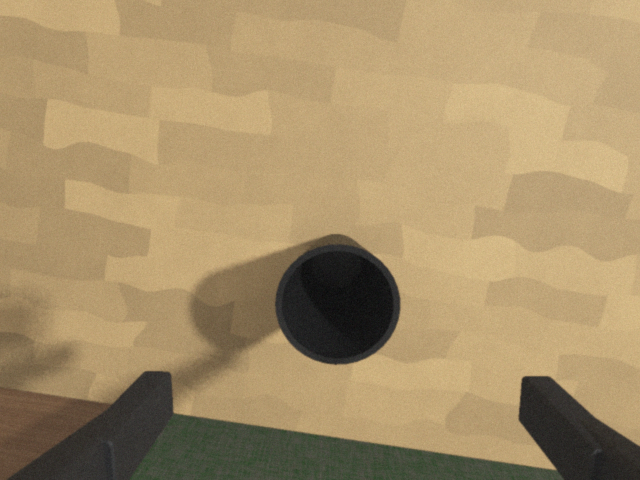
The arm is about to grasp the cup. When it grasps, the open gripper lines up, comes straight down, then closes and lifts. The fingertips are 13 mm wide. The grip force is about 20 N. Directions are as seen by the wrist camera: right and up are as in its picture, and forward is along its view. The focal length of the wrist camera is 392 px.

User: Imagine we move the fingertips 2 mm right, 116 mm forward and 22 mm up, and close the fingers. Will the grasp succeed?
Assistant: Yes.

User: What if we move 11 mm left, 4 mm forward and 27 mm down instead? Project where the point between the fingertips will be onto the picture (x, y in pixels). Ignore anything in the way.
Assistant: (308, 474)

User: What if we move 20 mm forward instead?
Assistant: (340, 374)

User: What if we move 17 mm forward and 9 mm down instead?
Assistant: (340, 402)

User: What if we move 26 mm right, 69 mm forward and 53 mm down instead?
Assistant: (387, 446)
